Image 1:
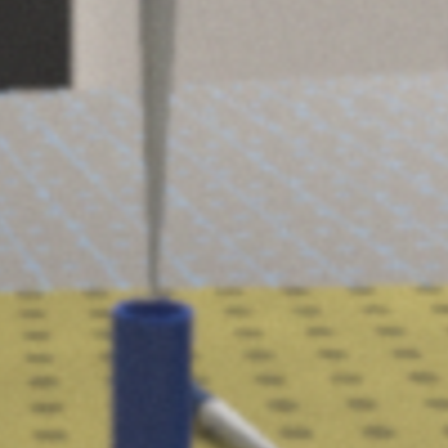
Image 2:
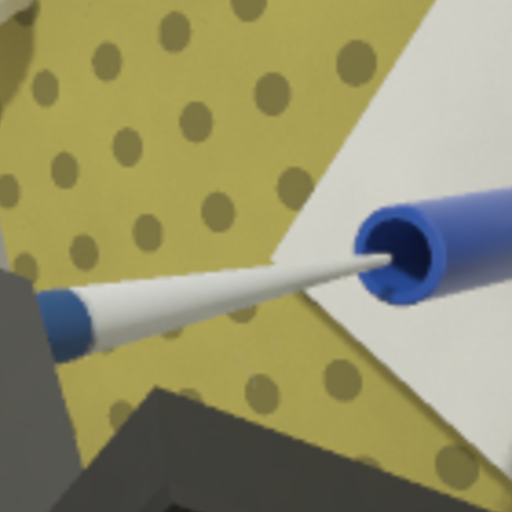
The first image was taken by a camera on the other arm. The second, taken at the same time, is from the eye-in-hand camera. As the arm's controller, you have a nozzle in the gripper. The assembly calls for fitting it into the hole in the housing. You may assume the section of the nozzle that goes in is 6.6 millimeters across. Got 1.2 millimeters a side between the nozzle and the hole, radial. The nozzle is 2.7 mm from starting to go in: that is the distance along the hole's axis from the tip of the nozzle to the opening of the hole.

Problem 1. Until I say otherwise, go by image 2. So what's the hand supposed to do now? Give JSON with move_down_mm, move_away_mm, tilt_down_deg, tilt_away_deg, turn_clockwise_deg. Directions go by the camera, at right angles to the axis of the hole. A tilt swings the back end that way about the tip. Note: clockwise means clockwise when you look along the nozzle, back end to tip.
{"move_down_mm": -0.1, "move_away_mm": 0.2, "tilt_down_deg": 0, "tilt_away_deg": 0, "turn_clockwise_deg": 0}
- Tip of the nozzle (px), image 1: (153, 291)
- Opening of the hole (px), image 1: (152, 308)
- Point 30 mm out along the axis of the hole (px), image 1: (154, 109)
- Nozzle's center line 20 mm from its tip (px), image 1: (155, 159)
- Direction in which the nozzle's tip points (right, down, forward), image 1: [0.02, 0.97, 0.26]
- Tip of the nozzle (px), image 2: (385, 259)
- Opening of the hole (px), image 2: (396, 256)
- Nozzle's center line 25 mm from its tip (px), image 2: (259, 284)
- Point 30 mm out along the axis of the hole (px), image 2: (245, 286)
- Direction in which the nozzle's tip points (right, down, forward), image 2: [0.74, -0.13, 0.66]
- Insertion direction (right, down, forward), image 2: [0.74, -0.13, 0.66]
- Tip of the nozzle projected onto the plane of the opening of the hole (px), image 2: (397, 256)
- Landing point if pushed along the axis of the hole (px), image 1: (153, 308)
